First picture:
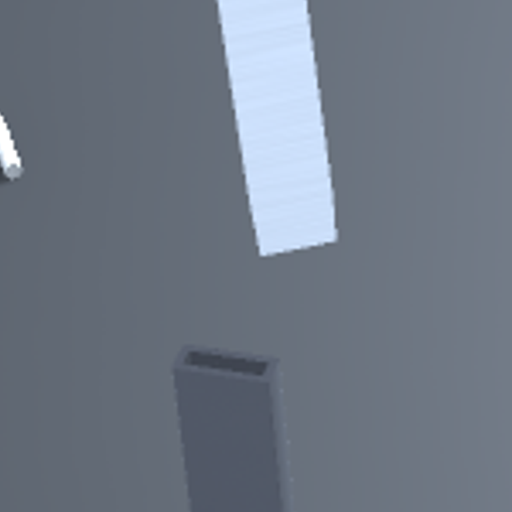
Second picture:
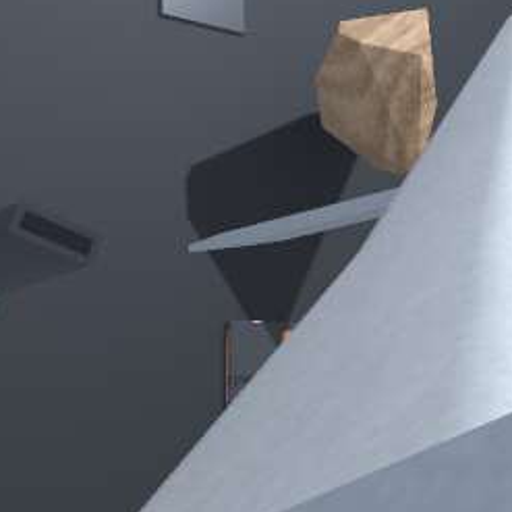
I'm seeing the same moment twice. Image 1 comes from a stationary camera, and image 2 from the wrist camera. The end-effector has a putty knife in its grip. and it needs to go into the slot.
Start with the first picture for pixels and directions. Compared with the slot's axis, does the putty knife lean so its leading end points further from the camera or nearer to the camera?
Further
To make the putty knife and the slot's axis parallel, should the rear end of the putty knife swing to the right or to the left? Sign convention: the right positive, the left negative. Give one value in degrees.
3
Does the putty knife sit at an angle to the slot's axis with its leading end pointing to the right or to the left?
Right
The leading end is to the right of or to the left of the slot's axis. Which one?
Right
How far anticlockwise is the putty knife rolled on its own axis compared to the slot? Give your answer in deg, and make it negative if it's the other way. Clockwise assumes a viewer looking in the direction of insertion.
27
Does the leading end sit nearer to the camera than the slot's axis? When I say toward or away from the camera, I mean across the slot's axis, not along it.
Yes
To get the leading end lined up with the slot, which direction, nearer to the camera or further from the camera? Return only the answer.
Further
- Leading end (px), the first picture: [298, 246]
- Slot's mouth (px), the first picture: [225, 363]
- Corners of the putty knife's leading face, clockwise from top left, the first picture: [259, 251], [335, 236], [336, 240], [260, 256]
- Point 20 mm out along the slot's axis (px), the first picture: [212, 243]
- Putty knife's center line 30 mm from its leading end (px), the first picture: [270, 57]
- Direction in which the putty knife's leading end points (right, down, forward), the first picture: [0.12, 0.62, 0.77]
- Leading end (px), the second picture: [219, 245]
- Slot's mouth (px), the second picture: [57, 233]
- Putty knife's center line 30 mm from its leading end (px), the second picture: [357, 211]
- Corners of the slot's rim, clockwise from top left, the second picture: [25, 210], [94, 239], [88, 256], [18, 227]
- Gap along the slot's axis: 22.9 mm
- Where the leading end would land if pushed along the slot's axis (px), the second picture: [126, 274]
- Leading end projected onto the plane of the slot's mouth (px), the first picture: [310, 384]
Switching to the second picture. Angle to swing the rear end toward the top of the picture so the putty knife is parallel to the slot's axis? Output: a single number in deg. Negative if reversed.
2
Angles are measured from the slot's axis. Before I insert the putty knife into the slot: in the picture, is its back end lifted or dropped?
Dropped
